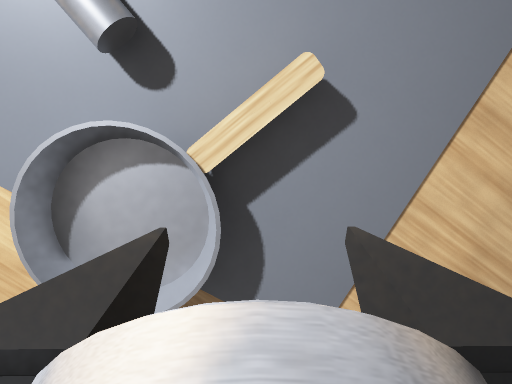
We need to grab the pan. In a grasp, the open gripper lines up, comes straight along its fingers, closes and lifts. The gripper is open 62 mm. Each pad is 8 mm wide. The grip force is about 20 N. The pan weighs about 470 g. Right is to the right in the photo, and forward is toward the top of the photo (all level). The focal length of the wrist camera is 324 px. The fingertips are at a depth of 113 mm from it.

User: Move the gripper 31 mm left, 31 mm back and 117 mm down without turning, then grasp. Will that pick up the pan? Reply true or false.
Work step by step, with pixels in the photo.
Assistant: Open fingertips: [171, 225] and [257, 225]
Their height above the table: 37 mm
Way in: clear.
Between the pads: nothing. They close 4 mm short of it.
Answer: false

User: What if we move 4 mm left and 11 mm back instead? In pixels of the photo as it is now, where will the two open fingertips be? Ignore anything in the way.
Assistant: [157, 264] and [332, 263]
